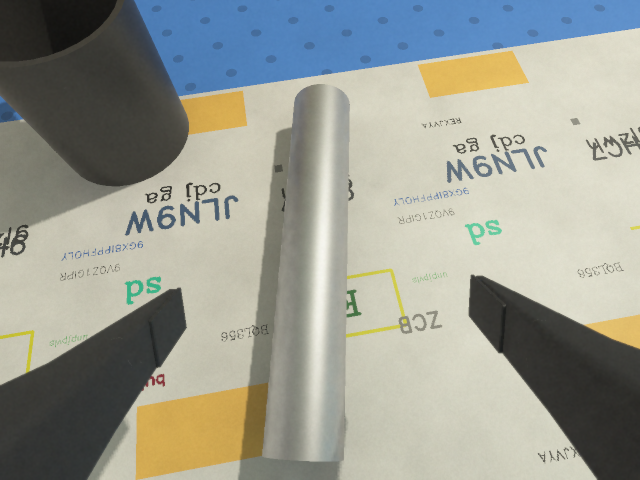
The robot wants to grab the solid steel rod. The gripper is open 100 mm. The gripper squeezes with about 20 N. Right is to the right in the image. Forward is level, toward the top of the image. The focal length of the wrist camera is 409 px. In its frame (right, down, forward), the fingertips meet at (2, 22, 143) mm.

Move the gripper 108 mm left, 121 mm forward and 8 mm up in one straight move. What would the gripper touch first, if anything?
The mug
